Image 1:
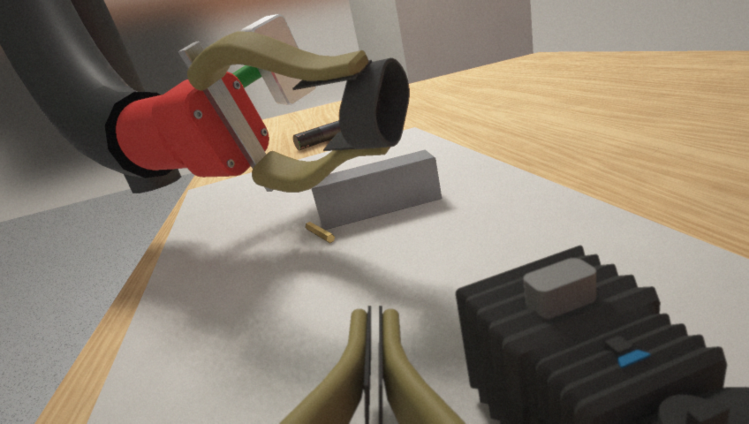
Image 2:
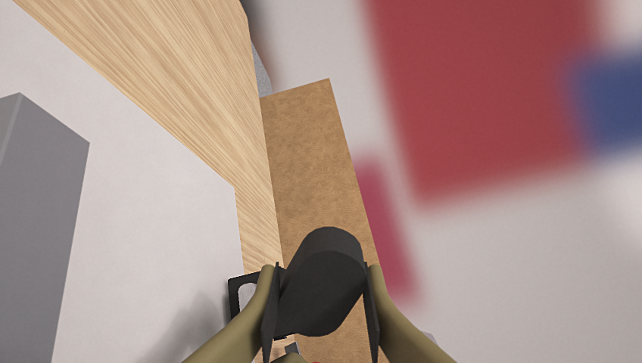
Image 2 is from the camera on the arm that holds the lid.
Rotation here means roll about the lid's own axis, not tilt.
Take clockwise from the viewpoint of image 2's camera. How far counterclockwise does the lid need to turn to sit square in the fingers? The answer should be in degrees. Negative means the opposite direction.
28

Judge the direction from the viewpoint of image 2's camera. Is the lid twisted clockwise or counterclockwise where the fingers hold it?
clockwise

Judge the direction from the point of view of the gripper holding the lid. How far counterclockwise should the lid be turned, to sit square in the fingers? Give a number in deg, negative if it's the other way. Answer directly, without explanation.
28

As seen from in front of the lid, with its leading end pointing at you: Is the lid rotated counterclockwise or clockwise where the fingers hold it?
counterclockwise
